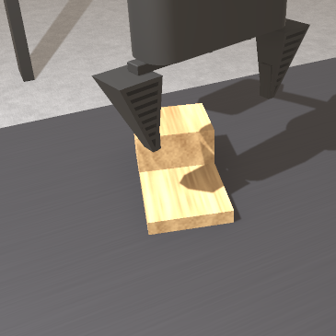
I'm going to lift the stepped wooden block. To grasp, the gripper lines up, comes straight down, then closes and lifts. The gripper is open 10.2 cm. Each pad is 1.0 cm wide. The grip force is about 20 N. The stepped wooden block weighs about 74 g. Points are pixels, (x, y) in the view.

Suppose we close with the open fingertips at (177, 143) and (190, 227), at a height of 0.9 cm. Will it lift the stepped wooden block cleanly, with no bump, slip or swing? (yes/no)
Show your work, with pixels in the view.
Way in: a finger hits the stepped wooden block at (181, 110).
Answer: no
